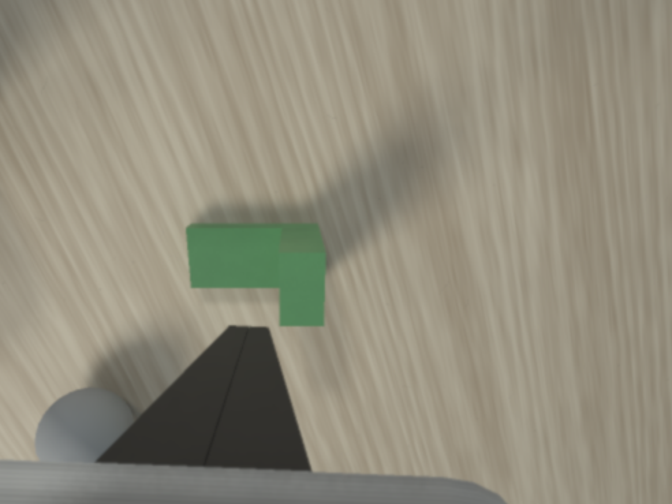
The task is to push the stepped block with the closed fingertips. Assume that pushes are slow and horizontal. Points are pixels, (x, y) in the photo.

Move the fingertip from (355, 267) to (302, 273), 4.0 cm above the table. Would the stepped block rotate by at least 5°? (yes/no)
no
